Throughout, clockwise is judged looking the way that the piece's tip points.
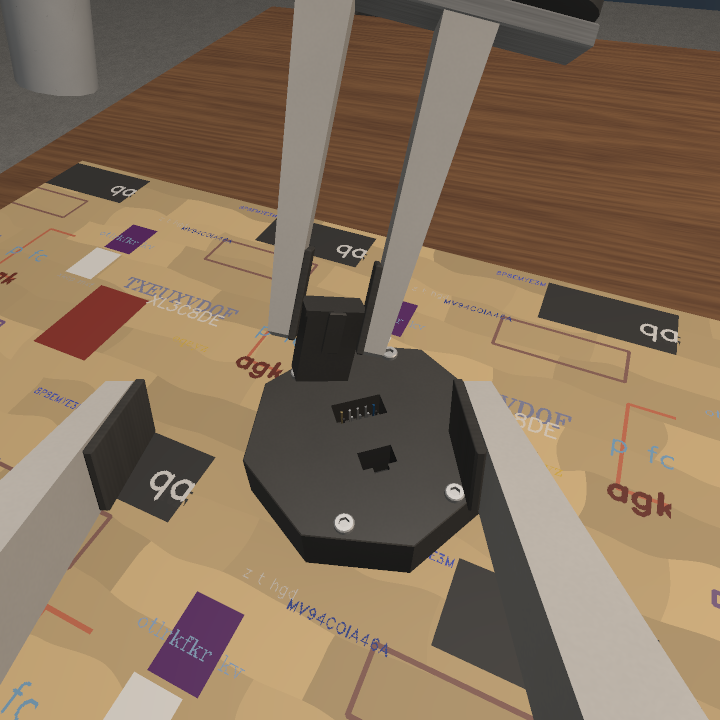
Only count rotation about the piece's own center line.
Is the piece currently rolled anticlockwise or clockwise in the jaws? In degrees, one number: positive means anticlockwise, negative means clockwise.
19

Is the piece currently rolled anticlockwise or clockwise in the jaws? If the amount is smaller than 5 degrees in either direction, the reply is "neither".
Anticlockwise

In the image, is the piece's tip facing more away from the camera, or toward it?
Away
